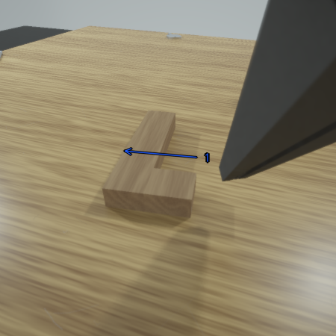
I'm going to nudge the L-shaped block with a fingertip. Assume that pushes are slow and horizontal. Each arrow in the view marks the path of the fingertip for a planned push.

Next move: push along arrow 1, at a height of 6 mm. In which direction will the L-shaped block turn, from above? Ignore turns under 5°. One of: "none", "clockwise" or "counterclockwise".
counterclockwise
